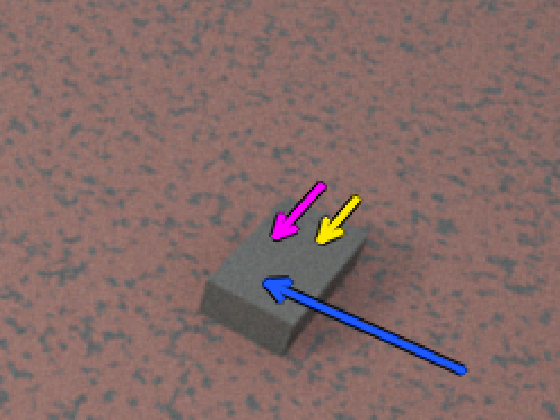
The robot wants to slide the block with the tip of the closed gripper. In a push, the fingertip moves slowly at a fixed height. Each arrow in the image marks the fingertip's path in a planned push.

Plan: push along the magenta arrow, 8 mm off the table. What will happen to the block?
It slides, and turns counterclockwise by about 15° (seen from above).
